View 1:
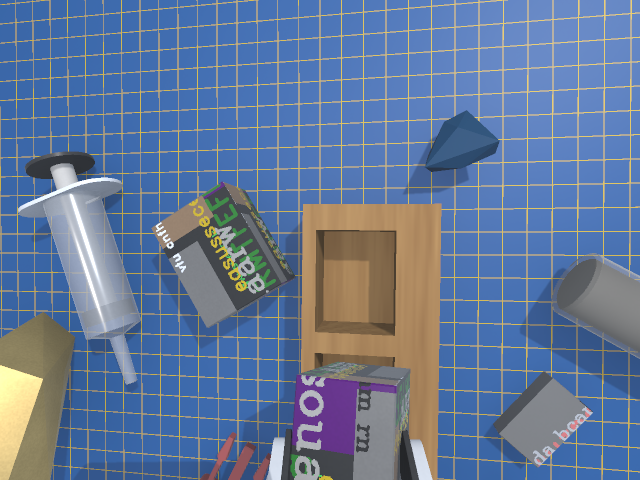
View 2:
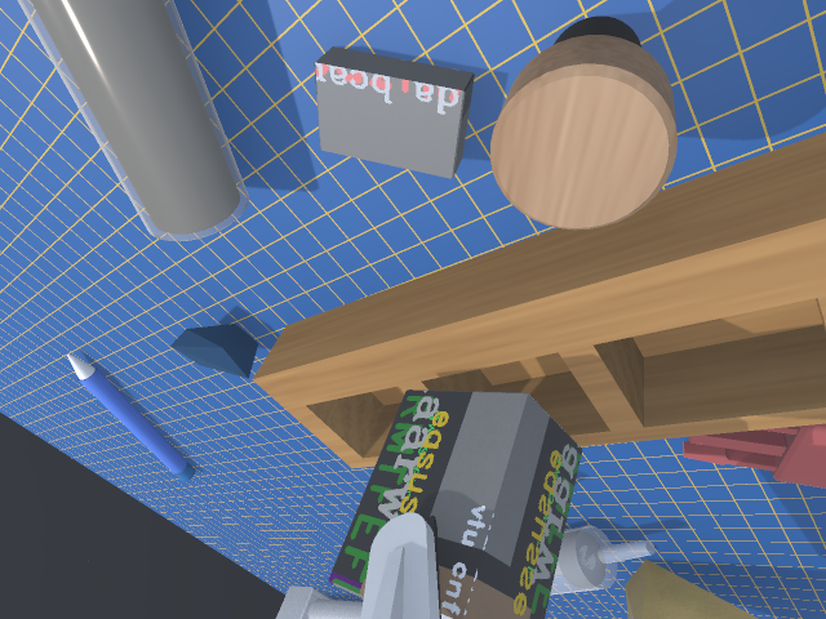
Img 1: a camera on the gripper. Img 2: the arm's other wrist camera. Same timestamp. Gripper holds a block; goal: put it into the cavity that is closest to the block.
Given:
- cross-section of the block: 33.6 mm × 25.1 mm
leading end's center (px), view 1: (371, 416)
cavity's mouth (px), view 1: (353, 406)
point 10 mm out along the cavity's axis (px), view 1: (351, 418)
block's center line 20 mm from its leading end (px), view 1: (360, 430)
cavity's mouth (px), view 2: (512, 405)
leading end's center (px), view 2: (491, 417)
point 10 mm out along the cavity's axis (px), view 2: (505, 439)
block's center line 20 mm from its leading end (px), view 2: (464, 501)
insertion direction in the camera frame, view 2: [0.29, -0.69, 0.66]
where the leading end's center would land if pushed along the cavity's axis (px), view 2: (497, 389)
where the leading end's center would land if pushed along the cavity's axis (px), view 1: (371, 406)
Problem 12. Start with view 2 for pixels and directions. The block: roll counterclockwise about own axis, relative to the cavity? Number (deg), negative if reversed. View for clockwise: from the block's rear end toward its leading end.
-1
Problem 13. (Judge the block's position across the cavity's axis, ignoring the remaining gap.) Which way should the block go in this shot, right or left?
It should go right.
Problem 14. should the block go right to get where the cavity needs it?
yes
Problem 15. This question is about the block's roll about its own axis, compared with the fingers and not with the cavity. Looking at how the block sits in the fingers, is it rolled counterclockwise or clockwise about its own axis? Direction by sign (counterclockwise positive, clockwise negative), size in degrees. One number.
-3
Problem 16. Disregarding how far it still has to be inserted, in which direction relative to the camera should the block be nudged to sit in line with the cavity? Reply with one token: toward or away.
away
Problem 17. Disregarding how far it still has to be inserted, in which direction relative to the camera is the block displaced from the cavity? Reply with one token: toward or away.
toward
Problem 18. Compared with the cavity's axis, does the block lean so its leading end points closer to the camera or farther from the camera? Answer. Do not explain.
closer
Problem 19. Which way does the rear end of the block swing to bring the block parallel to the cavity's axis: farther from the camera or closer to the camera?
closer
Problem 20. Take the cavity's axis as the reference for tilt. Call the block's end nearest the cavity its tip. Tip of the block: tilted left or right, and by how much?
Right by 4°
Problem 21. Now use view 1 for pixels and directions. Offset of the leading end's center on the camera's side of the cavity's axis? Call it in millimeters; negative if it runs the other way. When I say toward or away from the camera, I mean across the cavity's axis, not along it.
1.1
